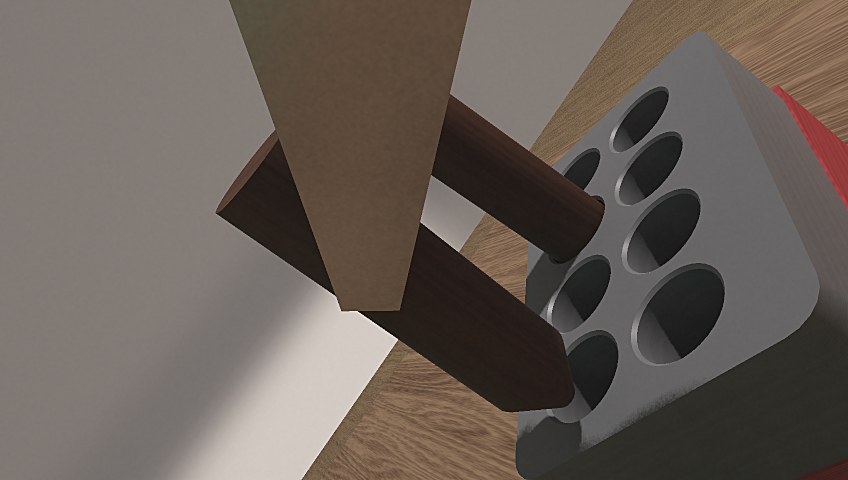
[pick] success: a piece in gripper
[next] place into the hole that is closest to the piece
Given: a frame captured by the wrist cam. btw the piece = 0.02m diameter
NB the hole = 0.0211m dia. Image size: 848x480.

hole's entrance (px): (579, 376)
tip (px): (565, 396)
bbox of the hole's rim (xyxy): [547, 333, 615, 421]
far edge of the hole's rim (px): (558, 363)
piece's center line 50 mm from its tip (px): (384, 263)
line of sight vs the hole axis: 58°
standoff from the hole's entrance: 2.7 mm
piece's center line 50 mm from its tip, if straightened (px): (367, 274)
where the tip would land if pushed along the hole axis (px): (574, 402)

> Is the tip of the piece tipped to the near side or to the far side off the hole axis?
far side

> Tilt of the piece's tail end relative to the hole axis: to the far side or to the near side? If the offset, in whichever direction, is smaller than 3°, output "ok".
near side

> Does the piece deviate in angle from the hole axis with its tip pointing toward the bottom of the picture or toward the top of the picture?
down

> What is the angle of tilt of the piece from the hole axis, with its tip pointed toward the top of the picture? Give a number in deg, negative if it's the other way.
-4

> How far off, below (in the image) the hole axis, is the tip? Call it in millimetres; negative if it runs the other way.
5.3

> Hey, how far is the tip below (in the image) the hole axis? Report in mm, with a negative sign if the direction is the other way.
5.3

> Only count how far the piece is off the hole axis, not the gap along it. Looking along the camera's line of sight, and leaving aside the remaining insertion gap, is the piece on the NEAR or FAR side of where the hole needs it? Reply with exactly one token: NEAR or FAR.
NEAR

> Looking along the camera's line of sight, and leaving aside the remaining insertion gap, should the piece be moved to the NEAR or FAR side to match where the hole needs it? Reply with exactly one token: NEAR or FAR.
FAR
